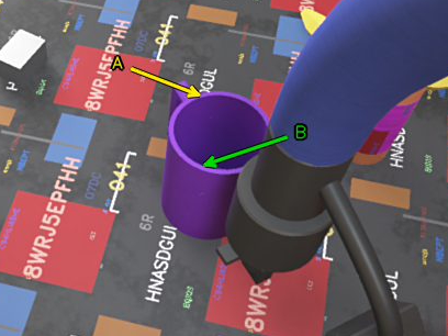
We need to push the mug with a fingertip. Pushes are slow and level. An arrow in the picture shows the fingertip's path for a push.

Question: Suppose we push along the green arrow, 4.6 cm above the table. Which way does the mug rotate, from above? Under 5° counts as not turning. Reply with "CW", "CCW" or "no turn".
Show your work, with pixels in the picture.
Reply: The push goes from (286, 137) to (205, 164).
In the picture, it goes mostly left.
The center of mass is at (207, 167).
The push's line passes through the center of mass.
Pushing left, through the center of mass, slides it with almost no turn.
Answer: no turn
